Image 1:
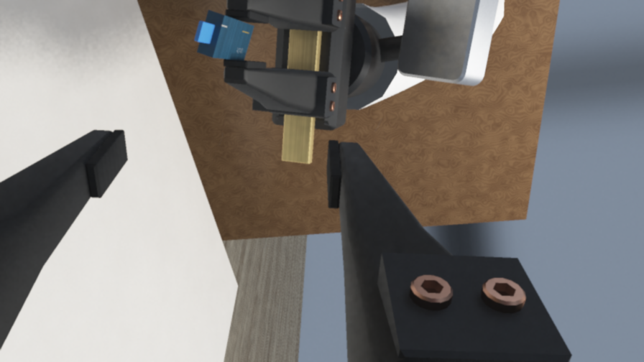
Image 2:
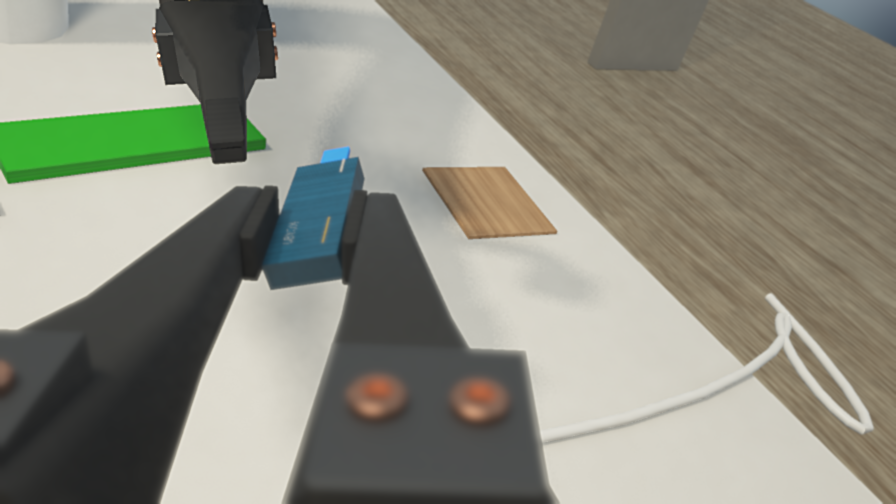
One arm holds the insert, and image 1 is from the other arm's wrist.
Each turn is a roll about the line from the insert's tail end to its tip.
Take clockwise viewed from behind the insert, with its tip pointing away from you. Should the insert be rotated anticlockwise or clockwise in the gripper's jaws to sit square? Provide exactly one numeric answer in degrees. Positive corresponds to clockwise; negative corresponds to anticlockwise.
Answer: 14
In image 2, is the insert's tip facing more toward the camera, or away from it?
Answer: away
